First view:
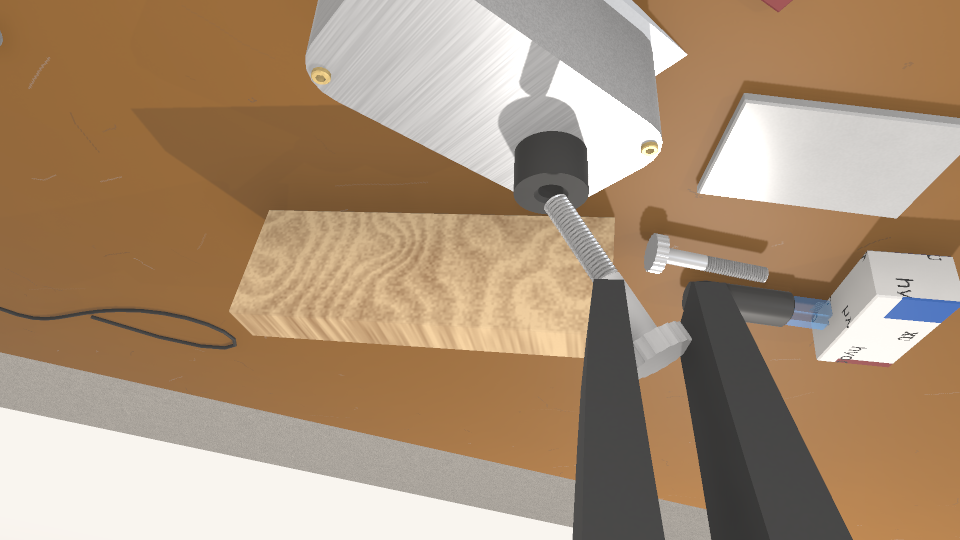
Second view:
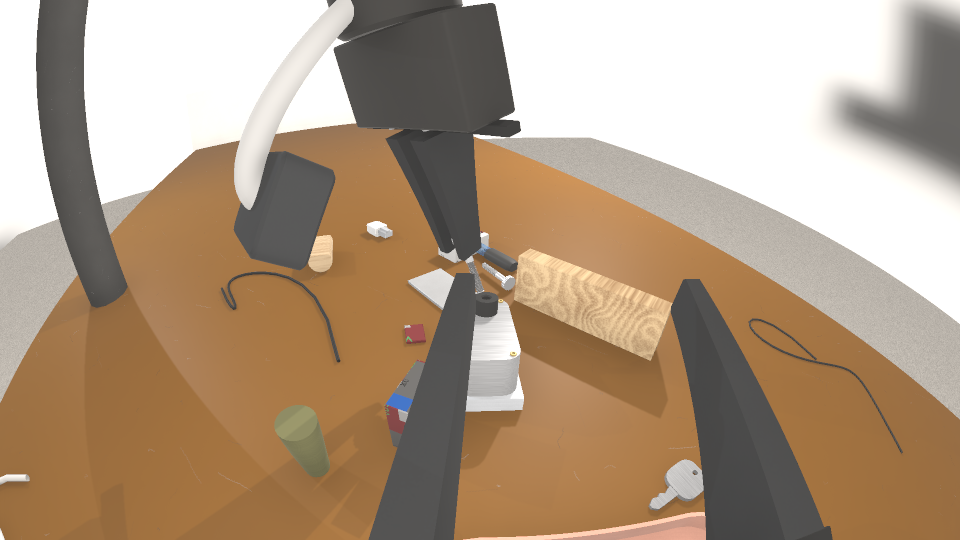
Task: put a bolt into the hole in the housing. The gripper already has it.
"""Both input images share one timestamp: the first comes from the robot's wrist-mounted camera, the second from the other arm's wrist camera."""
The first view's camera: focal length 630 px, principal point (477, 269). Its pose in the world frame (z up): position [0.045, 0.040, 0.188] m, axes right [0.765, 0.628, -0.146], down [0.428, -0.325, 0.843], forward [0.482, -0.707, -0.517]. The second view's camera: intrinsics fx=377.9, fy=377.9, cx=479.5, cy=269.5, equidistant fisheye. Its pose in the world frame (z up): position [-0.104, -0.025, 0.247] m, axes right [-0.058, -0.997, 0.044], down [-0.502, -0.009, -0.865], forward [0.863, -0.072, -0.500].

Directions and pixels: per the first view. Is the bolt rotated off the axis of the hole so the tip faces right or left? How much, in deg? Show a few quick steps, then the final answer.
Tip at (554, 202)
30 mm back along its center line: (626, 307)
If it were straight, that would be at (556, 324)
The difference has a component of 70.4 px right
At about 4.89 px/mm, that's 70.4 / 4.89 = 14.4 mm
Its tail end leans asin(14.4 / 30) = 29° that way, so its tip points left
So: 29 deg left
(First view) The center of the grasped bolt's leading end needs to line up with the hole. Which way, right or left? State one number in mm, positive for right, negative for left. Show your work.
Tip at (554, 202), hole at (551, 194)
Gap along the axis ≈ 5.7 mm
Pushed straight in, it lands at (554, 181)
Its miss has a component of 3.8 px right
Scale that way ≈ 4.25 px/mm
Offset = 3.8 / 4.25 = 0.9 mm
So: -0.9
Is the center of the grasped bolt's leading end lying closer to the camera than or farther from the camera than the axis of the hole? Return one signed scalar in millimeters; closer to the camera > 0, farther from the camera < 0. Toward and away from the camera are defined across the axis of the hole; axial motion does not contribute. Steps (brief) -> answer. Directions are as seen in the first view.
The first view: tip at (554, 202), hole at (551, 194)
The second view: tip at (480, 292), hole at (486, 297)
Let g be the gap along the axis, d the offset away from the first view's camera, and s the offset to the right in the first view
s ≈ 0.9 mm
In the first view it looks 1.8 mm out along the axis: 0.83 g + 0.55 d = 1.8
In the second view it looks -4.0 mm across the axis (right is positive): 0.63 d - 0.78 s = -4.0
Solving: g = 5.6 mm, d = -5.2 mm
So: 5.2
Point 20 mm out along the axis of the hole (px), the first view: (551, 268)
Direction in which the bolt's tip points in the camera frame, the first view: [-0.44, -0.77, 0.46]
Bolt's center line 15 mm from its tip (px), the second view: (473, 272)
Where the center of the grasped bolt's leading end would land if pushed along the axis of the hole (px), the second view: (480, 299)
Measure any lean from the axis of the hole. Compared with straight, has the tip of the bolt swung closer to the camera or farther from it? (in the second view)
closer
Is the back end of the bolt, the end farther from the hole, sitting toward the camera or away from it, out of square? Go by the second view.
Away from it
